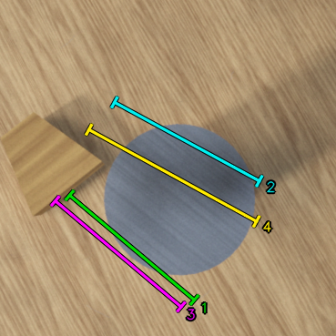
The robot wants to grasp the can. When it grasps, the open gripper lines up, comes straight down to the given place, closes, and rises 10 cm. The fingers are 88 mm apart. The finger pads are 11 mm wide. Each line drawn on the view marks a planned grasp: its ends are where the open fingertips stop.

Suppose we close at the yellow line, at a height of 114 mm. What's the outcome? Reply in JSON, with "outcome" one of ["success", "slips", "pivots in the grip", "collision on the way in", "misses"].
{"outcome": "success"}
